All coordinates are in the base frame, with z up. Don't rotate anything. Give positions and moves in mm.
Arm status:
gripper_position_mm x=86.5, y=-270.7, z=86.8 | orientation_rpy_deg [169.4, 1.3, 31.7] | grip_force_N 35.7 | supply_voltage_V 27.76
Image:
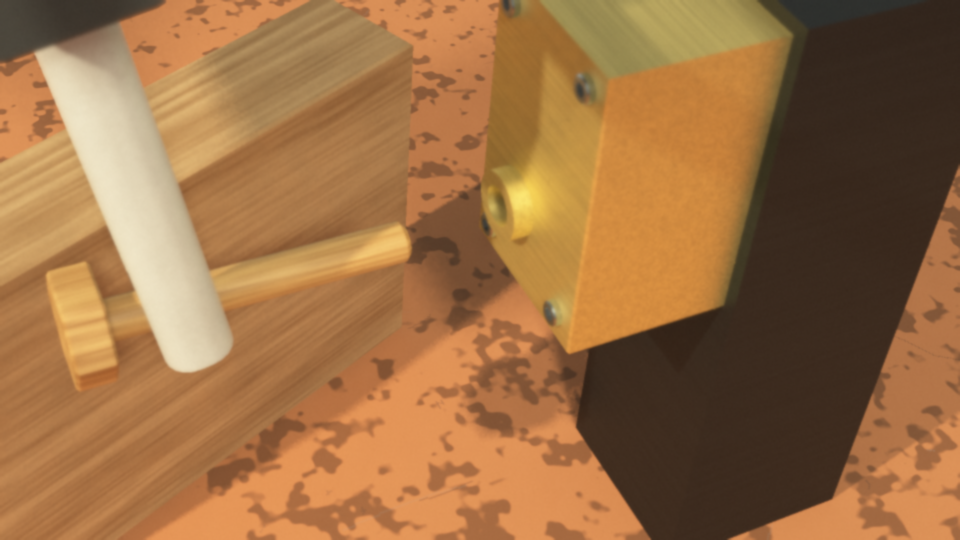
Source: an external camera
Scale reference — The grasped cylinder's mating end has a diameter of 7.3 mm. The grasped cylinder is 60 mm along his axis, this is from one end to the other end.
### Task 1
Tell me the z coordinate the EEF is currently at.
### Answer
86.8 mm
